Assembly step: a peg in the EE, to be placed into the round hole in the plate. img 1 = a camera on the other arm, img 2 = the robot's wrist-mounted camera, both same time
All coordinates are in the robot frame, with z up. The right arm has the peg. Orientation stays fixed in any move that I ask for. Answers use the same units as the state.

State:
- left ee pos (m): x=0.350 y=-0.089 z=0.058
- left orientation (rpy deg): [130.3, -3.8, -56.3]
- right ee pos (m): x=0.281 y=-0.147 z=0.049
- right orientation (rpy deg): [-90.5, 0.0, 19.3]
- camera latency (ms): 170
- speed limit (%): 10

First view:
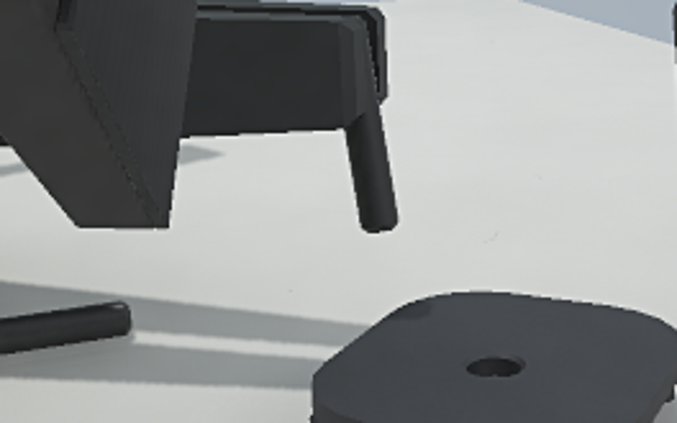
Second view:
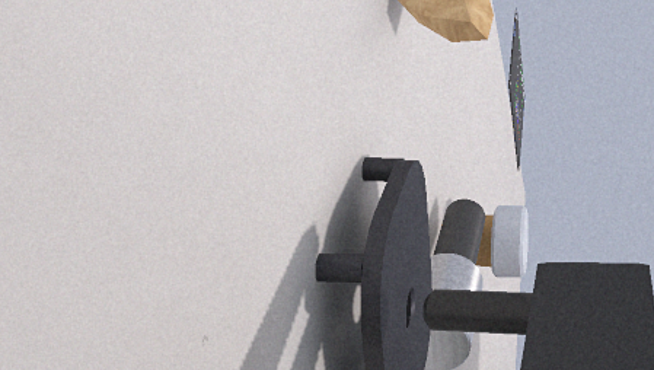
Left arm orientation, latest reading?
[130.3, -3.8, -56.3]
